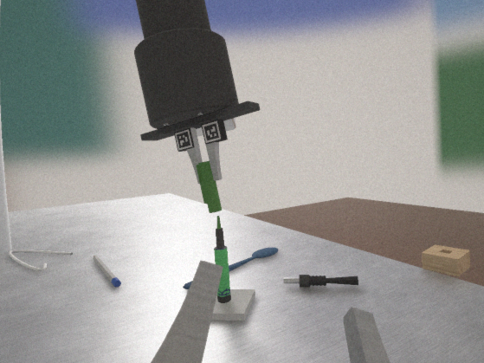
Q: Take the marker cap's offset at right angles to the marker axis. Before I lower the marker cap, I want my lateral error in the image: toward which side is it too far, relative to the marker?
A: The left.
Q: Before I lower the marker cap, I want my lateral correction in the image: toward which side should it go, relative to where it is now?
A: The right.
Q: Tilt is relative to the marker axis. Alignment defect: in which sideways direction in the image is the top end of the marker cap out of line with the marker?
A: Left
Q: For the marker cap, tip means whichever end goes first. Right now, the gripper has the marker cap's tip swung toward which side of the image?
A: Right
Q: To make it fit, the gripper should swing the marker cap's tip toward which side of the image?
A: Left
